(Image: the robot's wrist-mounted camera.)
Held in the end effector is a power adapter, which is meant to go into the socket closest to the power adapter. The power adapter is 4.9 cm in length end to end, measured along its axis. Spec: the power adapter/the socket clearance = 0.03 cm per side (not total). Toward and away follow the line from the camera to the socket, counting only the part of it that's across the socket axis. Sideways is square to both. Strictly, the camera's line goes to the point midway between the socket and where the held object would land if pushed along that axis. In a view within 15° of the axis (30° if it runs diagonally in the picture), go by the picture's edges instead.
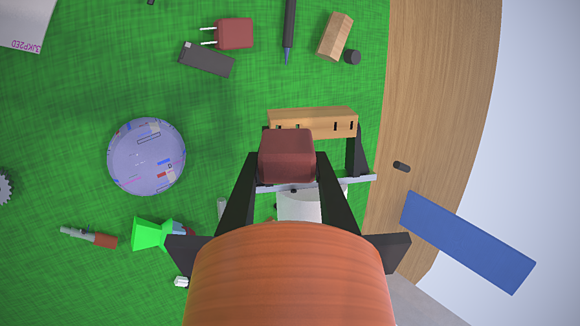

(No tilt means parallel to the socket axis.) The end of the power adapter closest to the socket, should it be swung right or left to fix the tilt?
It should be swung left.
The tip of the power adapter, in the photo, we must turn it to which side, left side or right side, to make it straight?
left
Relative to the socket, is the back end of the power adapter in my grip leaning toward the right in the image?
No
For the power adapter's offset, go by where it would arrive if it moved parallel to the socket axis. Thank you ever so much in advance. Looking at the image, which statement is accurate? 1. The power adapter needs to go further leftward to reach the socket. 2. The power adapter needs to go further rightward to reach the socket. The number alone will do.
2
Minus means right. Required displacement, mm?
-1.1 mm
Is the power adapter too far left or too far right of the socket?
left
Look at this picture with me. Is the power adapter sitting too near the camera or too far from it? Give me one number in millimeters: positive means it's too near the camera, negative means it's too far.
+5.9 mm
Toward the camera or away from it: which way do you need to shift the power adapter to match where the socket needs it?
Away
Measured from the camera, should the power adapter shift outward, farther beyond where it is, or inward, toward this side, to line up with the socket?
Outward
